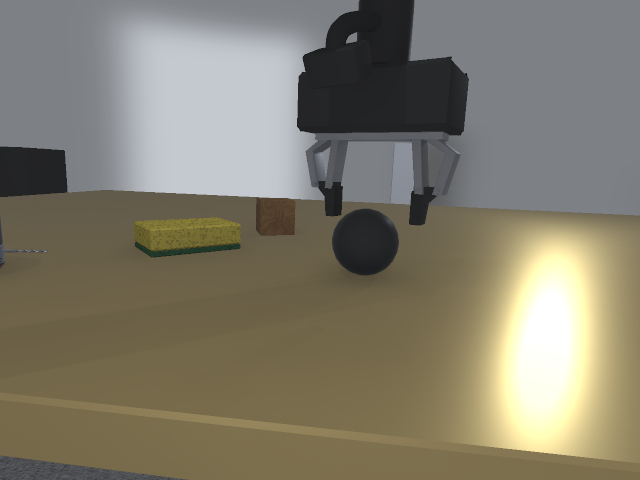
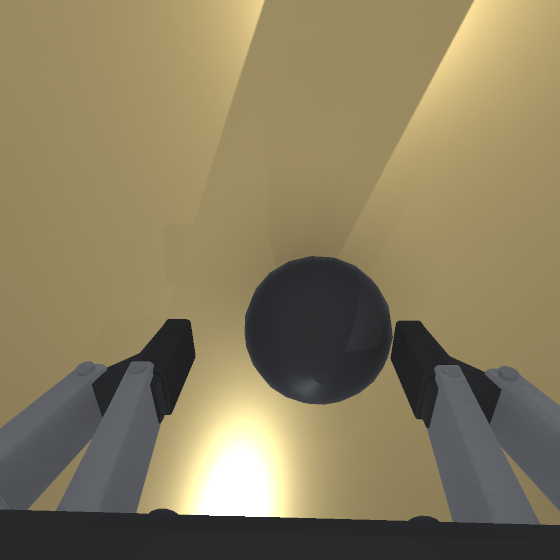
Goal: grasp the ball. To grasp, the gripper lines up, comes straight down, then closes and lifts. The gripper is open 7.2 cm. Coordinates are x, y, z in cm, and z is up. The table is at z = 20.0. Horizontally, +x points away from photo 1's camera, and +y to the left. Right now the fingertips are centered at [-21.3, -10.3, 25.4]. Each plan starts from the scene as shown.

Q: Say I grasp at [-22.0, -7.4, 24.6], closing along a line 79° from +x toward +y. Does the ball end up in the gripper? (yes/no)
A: no

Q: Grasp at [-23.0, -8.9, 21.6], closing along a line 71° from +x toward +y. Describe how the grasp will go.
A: A finger catches its edge, and pushes it aside.

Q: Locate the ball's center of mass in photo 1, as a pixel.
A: [365, 242]

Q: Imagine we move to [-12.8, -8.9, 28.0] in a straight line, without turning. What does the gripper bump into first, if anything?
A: Nothing

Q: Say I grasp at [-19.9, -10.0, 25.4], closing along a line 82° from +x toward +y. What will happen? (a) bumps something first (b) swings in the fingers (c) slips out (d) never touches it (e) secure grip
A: c

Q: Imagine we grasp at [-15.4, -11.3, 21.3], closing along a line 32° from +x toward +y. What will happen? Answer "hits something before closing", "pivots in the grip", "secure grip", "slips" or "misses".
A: hits something before closing

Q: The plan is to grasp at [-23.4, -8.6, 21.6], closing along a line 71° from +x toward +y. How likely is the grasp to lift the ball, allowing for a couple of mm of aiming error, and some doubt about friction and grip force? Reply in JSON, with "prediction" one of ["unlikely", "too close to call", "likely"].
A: {"prediction": "unlikely"}

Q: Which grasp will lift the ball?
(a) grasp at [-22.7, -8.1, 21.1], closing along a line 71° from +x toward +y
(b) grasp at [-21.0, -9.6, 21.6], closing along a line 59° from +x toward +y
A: (b)

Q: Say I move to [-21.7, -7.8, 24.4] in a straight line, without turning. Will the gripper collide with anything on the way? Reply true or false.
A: false

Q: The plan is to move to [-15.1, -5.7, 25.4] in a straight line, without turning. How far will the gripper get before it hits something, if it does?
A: About 3.0 cm
